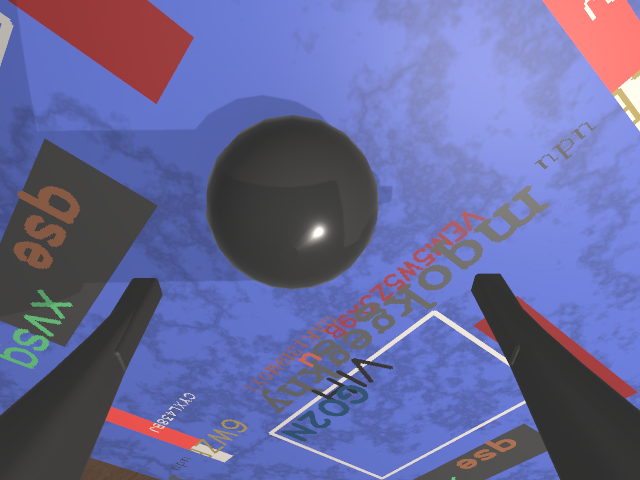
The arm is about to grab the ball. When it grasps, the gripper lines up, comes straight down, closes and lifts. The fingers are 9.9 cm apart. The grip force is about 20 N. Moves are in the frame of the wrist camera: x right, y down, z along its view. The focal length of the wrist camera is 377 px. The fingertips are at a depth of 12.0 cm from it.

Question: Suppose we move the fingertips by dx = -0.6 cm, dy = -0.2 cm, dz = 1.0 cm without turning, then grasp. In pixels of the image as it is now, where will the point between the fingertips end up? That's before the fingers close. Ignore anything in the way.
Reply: (298, 274)

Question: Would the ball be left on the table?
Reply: Yes.

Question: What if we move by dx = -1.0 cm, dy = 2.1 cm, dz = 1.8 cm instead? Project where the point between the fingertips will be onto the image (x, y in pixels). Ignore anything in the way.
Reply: (290, 336)
